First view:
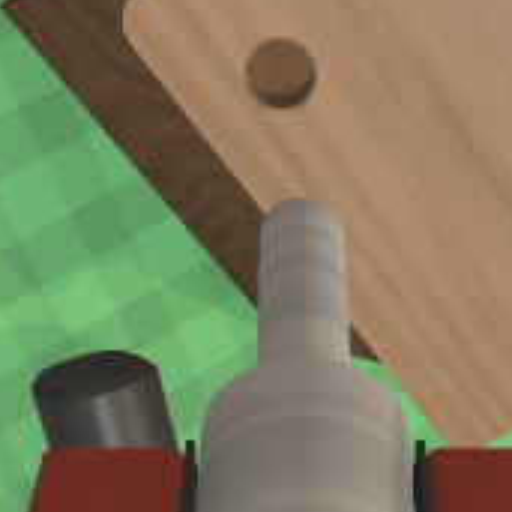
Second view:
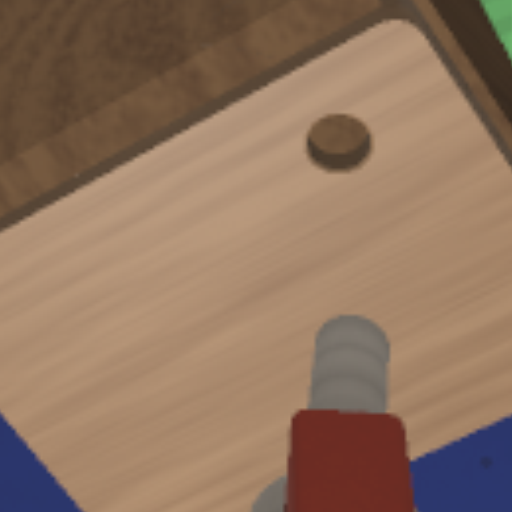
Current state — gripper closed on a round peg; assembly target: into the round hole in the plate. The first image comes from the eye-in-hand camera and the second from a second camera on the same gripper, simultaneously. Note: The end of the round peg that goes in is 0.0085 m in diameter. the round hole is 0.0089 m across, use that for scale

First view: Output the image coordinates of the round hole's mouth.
(279, 75)
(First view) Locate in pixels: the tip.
(302, 229)
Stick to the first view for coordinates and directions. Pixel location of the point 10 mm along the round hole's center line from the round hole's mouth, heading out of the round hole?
(278, 107)
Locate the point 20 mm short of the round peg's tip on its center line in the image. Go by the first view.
(303, 356)
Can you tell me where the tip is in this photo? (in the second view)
(352, 341)
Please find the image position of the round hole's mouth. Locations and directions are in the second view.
(339, 143)
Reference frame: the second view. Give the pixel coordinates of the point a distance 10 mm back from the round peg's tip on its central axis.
(348, 398)
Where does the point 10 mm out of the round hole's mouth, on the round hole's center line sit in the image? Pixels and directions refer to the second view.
(342, 181)
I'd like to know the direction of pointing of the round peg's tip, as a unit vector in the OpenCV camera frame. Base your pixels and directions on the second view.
[0.17, -0.37, 0.91]
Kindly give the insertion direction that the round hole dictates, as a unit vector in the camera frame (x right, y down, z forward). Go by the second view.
[0.07, -0.37, 0.93]
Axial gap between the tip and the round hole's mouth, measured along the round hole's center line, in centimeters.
4.0 cm
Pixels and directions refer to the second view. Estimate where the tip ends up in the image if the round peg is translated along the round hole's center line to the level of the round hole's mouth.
(336, 162)
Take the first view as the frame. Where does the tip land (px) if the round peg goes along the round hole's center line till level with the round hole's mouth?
(302, 77)
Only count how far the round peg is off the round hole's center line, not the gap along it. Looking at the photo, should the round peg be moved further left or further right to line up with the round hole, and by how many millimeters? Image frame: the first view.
Further left, 3 mm
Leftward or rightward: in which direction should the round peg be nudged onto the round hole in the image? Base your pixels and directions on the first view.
Leftward
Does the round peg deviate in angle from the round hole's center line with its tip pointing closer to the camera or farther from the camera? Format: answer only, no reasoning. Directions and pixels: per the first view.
closer
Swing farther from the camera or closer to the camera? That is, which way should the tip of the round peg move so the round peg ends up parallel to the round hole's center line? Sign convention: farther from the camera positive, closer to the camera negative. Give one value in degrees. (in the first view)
6.0
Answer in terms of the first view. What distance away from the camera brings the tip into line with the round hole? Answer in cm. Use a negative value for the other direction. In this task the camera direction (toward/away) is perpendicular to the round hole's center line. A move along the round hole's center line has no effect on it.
0.0
